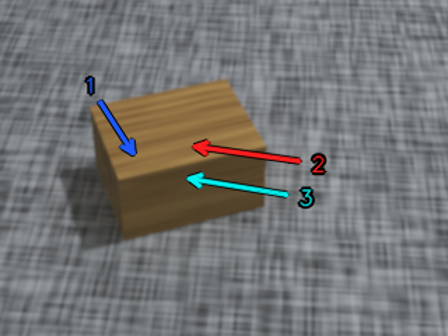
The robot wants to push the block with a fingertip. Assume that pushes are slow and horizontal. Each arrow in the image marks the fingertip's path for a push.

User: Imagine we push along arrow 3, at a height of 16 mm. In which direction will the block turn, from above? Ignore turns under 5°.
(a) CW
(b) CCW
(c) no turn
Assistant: c
